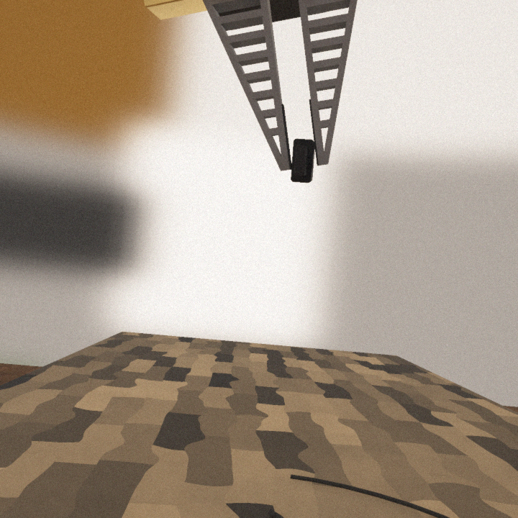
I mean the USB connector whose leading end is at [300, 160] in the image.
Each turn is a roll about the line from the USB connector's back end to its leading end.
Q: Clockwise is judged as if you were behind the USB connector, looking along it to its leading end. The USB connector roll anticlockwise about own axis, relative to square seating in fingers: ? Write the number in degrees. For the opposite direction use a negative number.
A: 12
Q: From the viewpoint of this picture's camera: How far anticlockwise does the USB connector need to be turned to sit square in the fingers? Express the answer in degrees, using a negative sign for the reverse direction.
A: 12
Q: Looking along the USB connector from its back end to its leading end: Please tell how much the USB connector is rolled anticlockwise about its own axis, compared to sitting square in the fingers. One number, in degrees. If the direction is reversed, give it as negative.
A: 12
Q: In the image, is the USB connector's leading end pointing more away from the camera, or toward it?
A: Toward
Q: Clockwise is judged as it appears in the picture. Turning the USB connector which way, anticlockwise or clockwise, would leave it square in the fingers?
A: Anticlockwise
